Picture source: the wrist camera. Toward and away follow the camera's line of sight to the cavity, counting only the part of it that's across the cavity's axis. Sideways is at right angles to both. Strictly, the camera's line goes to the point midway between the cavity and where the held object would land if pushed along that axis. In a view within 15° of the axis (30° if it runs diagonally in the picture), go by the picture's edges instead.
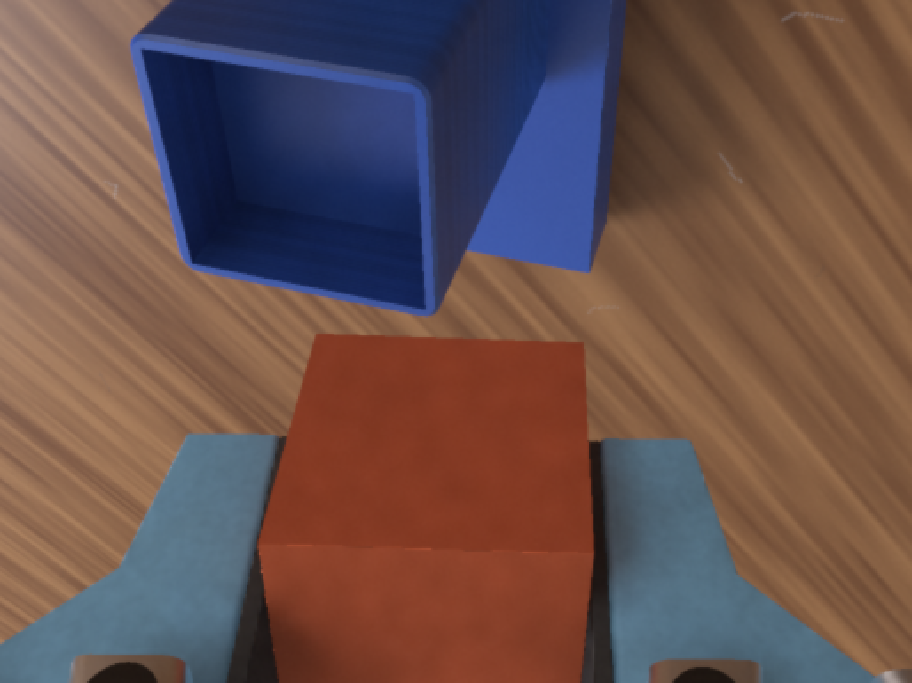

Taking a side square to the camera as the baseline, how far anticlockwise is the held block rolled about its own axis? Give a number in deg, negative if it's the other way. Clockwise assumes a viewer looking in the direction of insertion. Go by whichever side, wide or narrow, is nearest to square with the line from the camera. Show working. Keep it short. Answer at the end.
Across its leading end, its midline runs from (324, 432) to (575, 440)
Square to the camera, that would run from (324, 425) to (574, 447)
So it's rolled about 4° anticlockwise
Final answer: 4
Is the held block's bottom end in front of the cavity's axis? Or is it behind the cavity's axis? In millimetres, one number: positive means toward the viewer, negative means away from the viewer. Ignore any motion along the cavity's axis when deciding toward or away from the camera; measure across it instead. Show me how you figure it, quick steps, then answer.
Leading end at (450, 436), cavity at (291, 187)
Gap along the axis ≈ 16.1 mm
Pushed straight in, it lands at (501, 309)
Its miss has a component of 10.9 px away from the viewer
Scale that way ≈ 7.55 px/mm
Offset = 10.9 / 7.55 = 1.4 mm
Final answer: -1.4
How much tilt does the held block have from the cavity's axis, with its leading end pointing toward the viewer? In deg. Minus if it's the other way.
-12
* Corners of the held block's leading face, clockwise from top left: (315, 333), (583, 342), (568, 527), (332, 520)
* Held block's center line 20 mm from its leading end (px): (430, 634)
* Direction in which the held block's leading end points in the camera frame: [0.00, -0.56, 0.83]
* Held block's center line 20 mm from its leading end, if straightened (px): (366, 647)
